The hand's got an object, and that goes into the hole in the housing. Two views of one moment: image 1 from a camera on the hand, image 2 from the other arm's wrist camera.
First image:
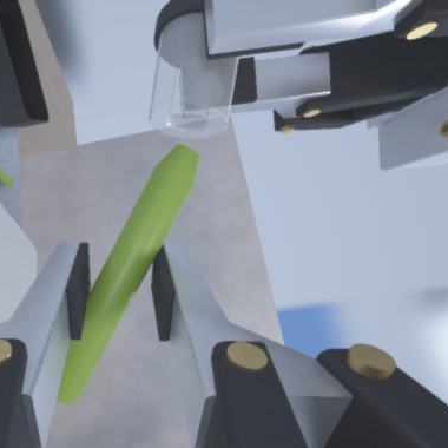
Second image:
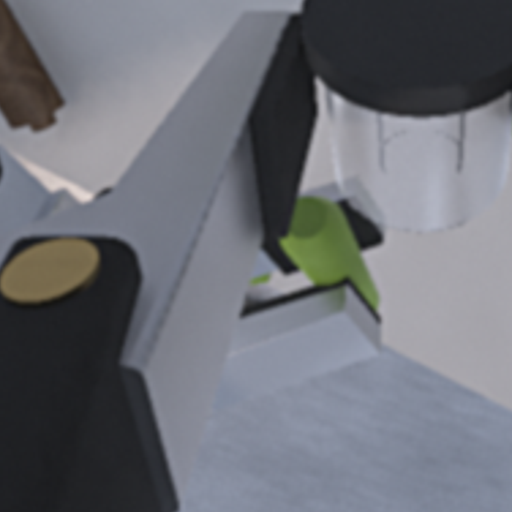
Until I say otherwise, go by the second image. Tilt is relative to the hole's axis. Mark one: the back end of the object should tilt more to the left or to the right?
left
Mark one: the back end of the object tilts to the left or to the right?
right
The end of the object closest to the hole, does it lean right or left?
It leans left.
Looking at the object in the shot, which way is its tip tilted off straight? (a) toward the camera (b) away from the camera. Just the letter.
a
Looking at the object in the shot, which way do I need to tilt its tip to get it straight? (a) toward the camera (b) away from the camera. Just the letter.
b
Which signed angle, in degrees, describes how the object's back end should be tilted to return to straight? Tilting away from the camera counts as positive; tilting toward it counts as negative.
-20°
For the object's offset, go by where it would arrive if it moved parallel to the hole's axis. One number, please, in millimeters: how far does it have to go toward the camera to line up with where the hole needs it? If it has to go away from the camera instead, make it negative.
+3 mm
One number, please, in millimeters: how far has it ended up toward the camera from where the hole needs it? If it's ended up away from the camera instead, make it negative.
-3 mm
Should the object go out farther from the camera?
No
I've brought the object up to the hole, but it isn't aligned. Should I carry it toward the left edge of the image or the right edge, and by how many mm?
The right edge, 16 mm
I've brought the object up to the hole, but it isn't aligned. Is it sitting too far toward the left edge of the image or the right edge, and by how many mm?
The left edge, 16 mm
